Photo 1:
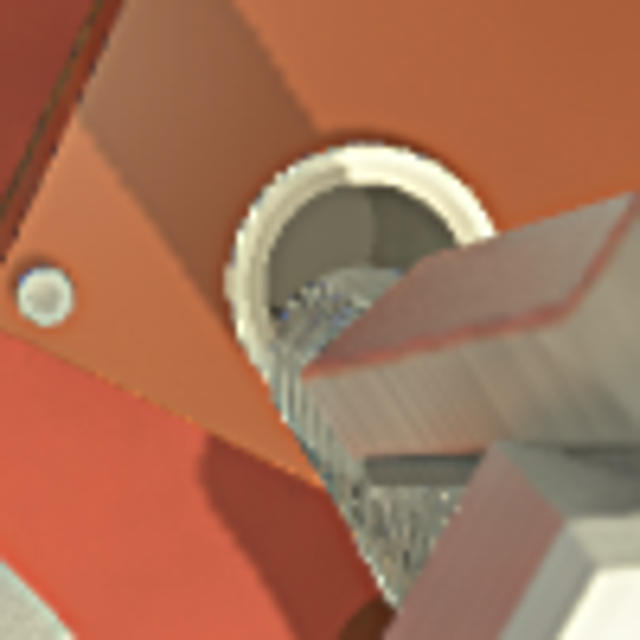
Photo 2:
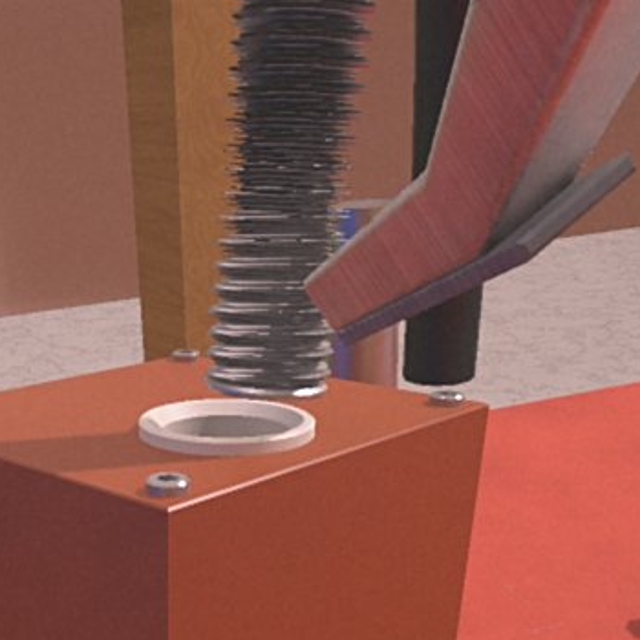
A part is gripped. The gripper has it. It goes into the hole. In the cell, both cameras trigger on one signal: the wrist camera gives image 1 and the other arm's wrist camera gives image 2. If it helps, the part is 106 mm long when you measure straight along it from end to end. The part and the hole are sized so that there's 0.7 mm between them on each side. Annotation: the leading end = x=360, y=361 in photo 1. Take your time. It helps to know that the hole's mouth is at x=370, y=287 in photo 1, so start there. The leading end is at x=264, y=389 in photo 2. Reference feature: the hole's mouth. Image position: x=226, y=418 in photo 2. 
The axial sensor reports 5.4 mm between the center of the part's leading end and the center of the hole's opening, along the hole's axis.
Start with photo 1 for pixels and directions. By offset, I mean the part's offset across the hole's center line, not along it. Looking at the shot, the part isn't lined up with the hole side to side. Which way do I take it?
Right

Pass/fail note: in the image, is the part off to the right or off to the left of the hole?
Off to the left

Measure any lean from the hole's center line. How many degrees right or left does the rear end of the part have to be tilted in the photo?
2° left.

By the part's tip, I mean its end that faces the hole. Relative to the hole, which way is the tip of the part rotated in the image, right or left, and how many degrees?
Left, 2 degrees

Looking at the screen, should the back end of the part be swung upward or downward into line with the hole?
upward

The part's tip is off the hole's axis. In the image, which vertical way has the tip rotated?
Up

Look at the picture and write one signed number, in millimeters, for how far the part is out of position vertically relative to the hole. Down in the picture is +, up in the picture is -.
+7 mm

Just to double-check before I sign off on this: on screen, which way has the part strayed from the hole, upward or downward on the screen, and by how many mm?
Downward, 7 mm

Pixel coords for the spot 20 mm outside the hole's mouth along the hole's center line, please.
x=404, y=315

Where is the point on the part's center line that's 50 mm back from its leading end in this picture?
x=481, y=503

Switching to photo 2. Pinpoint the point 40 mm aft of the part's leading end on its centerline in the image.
x=294, y=103

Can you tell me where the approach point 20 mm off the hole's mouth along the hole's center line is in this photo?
x=229, y=290

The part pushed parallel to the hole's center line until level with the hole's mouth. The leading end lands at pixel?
x=263, y=423

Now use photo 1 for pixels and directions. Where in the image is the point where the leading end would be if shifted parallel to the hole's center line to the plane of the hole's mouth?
x=352, y=352
